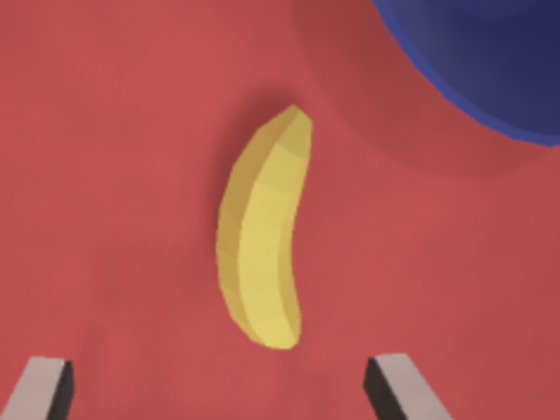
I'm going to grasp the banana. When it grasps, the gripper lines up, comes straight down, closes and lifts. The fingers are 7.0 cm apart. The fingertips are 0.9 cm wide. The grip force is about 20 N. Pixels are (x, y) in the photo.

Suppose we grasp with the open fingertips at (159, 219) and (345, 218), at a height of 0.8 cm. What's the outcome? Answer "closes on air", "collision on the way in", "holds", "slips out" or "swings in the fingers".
holds
